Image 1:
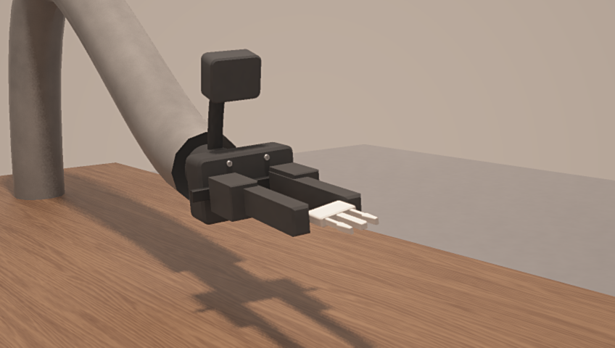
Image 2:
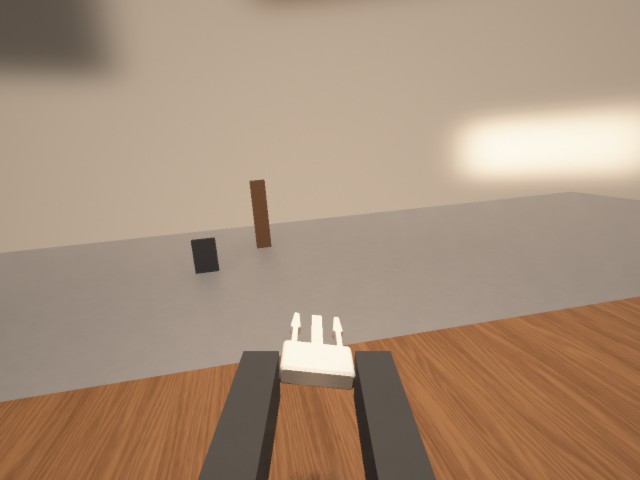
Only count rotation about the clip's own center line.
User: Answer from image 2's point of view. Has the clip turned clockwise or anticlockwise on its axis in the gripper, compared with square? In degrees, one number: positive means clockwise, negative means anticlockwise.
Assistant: 7

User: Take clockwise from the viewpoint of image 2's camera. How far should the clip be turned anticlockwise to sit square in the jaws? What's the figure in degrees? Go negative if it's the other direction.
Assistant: 7

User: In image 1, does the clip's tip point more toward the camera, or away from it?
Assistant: Toward

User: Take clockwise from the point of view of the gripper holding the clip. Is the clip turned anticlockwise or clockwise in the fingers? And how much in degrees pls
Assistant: 7° clockwise

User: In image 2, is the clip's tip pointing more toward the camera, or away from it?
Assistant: Away

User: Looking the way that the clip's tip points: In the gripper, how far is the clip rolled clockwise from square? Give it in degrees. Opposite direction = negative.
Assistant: 7
